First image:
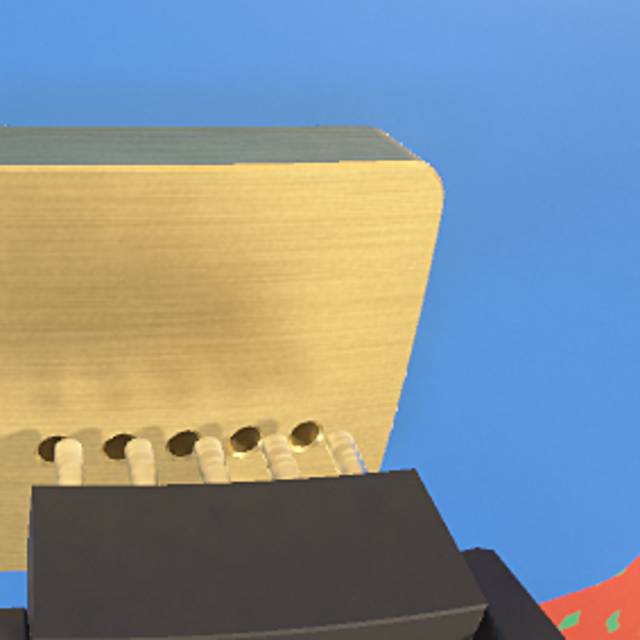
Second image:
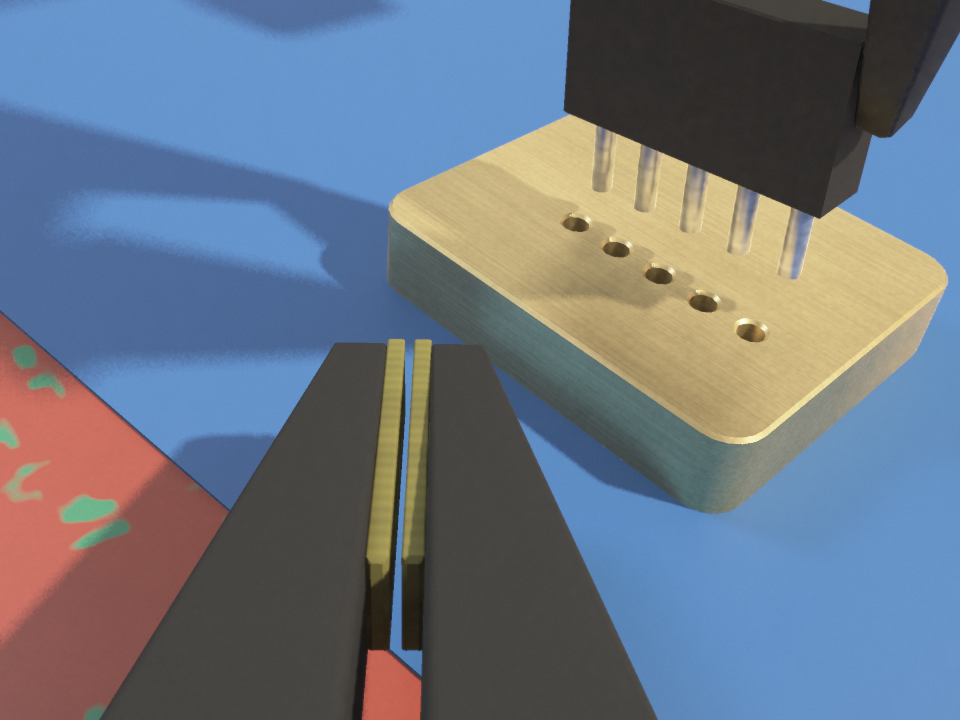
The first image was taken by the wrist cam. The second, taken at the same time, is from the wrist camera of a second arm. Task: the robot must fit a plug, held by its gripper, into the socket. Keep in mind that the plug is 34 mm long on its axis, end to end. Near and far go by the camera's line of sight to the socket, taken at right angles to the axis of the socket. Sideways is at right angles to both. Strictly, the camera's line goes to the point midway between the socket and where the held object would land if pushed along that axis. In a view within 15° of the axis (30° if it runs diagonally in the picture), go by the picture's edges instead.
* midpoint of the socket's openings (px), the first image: (184, 446)
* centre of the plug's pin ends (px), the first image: (206, 447)
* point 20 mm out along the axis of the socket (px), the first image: (227, 552)
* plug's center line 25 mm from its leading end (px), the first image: (247, 597)
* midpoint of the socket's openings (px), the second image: (659, 273)
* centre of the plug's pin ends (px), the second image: (689, 227)
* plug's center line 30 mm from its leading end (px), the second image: (721, 20)
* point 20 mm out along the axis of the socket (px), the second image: (688, 152)
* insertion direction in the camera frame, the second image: [-0.08, 0.74, 0.67]
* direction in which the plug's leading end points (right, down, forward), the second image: [-0.01, 0.78, 0.63]
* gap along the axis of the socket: 6 mm
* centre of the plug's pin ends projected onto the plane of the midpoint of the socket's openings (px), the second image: (680, 263)
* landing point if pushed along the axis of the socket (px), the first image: (193, 417)
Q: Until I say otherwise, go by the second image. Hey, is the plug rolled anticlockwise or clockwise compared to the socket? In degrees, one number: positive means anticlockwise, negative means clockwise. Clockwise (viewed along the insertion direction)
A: 1
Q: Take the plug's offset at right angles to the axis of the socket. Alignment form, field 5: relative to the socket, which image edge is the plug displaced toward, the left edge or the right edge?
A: Right edge
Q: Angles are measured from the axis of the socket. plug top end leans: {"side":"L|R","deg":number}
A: {"side":"L","deg":5}
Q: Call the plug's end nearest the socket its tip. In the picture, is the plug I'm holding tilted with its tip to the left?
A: No
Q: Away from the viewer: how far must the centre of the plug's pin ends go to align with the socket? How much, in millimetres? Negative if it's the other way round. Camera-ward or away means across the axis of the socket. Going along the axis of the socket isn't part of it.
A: -4
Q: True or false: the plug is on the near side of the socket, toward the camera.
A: False
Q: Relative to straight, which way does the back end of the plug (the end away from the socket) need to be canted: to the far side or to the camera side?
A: Camera side
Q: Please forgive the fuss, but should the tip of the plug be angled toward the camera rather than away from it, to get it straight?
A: No
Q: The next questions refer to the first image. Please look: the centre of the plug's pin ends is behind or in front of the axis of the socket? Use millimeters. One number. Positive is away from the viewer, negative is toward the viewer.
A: -4
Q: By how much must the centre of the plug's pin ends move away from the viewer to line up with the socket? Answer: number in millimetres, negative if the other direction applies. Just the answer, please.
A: 4
